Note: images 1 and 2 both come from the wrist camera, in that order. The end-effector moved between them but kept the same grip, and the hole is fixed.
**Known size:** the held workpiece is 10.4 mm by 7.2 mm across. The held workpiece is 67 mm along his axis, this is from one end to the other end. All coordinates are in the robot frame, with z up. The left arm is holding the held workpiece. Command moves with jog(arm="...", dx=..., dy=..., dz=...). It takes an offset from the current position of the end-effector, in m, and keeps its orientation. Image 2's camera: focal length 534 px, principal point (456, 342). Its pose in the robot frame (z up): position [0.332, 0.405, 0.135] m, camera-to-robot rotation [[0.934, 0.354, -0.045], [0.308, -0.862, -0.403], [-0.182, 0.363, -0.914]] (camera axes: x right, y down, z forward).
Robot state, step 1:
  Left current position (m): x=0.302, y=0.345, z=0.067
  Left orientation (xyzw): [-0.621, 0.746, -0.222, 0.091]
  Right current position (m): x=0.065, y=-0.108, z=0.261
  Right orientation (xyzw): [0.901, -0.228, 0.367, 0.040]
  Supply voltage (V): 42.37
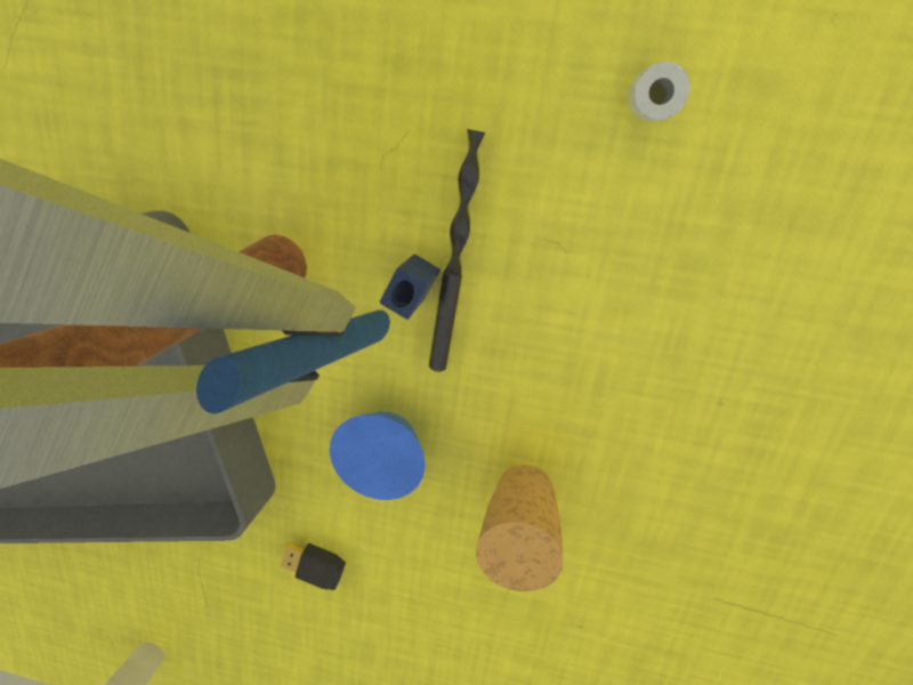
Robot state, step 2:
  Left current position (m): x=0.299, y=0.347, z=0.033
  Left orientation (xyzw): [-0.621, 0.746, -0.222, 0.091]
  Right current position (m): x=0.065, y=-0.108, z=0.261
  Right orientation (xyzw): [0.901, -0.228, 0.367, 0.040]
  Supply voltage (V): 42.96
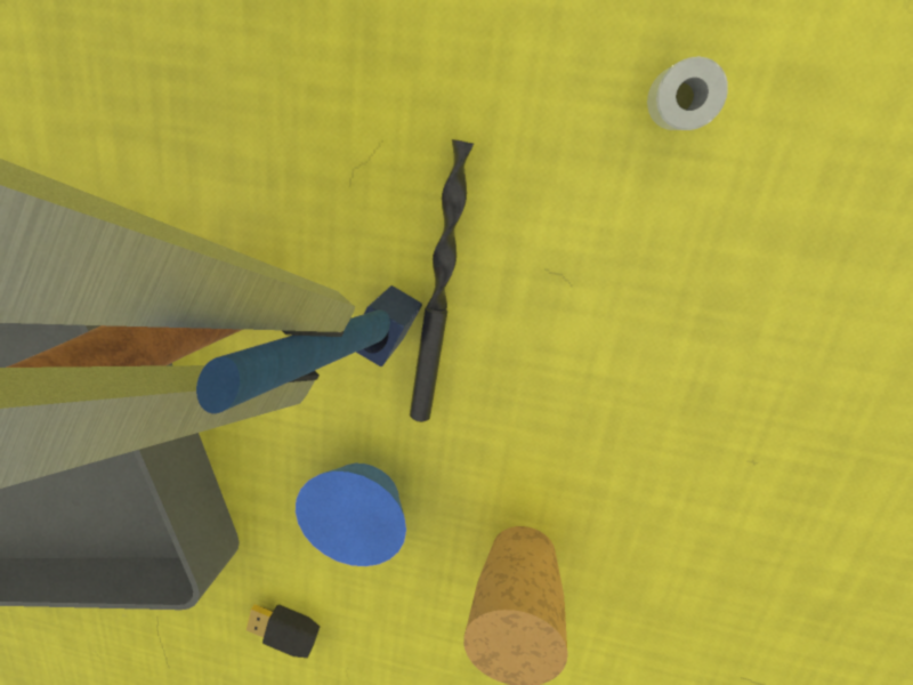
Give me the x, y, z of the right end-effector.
x=0.065, y=-0.108, z=0.261
